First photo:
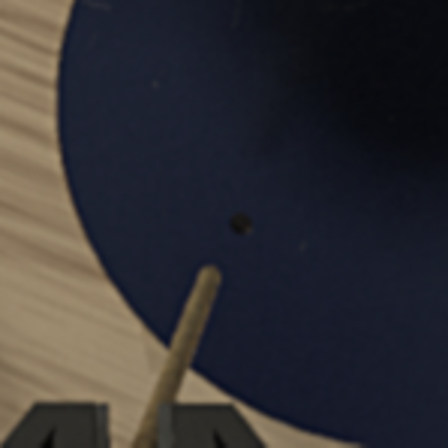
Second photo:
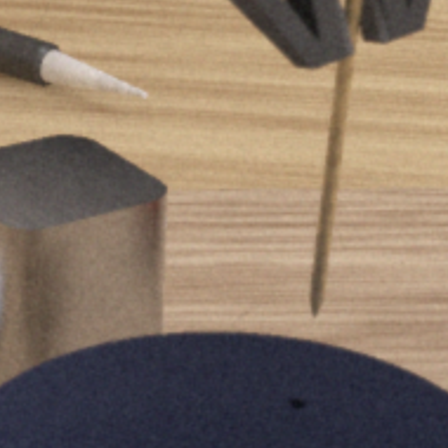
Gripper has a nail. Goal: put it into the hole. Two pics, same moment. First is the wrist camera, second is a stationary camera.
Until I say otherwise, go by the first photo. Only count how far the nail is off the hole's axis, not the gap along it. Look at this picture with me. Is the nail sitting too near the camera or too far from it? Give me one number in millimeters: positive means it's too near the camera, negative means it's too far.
+1 mm

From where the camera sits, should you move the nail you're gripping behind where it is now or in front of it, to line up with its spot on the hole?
Behind

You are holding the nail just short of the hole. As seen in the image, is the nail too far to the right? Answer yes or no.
No

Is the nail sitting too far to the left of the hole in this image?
Yes

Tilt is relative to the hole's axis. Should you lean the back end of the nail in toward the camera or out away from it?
away

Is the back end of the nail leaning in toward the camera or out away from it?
toward

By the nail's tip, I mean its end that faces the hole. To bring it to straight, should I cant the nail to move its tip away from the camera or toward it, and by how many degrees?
Tip toward the camera, 10°
